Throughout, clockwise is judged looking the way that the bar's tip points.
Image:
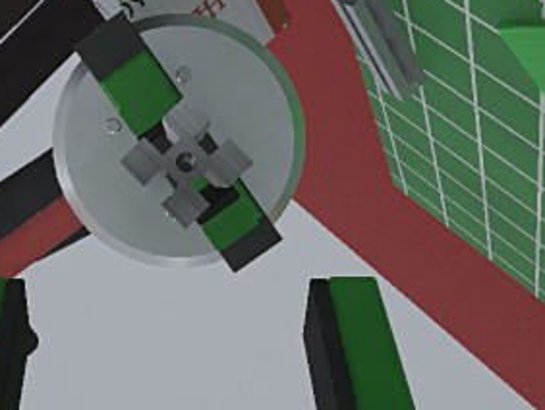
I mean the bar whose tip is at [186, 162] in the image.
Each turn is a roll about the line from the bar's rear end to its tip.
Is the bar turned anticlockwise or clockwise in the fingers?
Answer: Clockwise

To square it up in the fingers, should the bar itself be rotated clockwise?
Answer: No
